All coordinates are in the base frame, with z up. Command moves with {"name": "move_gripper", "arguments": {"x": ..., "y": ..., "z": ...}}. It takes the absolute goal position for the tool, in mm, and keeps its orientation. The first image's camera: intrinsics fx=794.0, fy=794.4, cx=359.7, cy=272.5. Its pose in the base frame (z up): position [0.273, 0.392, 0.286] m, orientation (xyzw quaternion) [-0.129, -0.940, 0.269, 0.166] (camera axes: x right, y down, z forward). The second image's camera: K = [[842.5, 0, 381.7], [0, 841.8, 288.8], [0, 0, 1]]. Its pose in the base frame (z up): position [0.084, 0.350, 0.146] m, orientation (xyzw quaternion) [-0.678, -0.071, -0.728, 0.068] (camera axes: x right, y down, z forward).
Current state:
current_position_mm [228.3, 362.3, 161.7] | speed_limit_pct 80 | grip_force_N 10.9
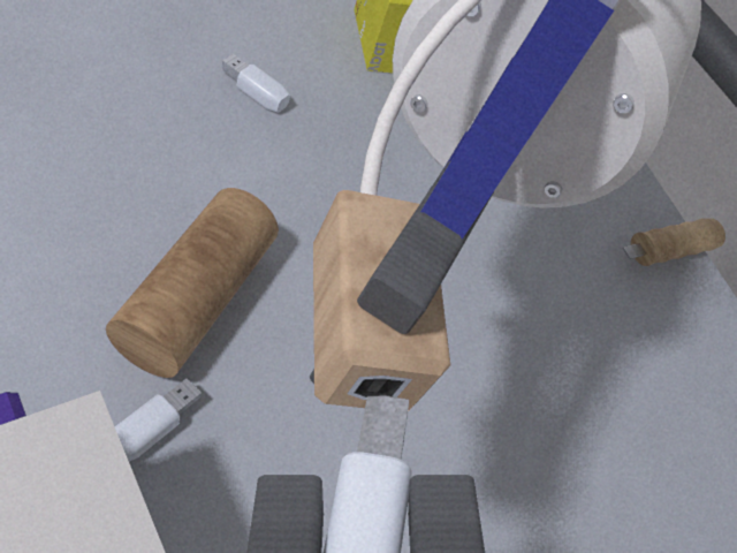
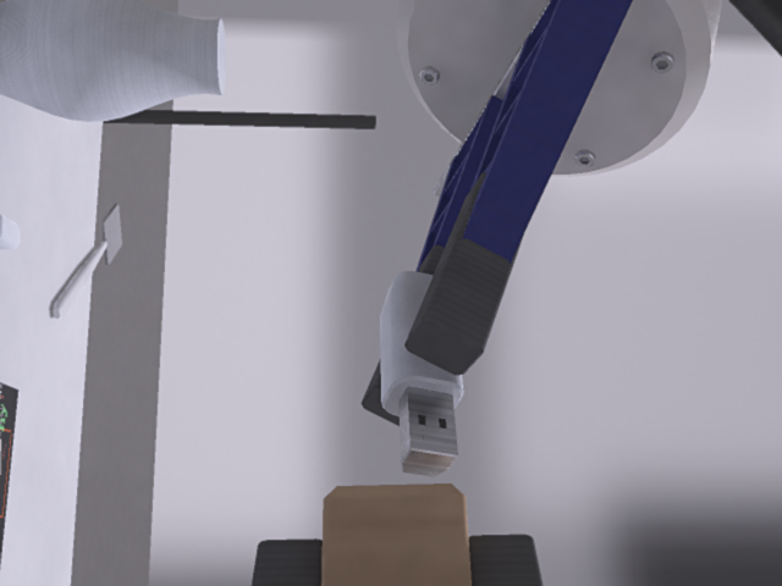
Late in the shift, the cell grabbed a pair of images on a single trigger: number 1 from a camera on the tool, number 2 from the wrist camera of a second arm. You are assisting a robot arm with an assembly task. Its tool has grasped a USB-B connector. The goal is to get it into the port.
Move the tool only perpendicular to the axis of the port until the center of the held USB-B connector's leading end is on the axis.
{"name": "move_gripper", "arguments": {"x": 228.6, "y": 362.3, "z": 157.1}}
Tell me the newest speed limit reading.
80%
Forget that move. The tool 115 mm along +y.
{"name": "move_gripper", "arguments": {"x": 228.3, "y": 477.3, "z": 161.7}}
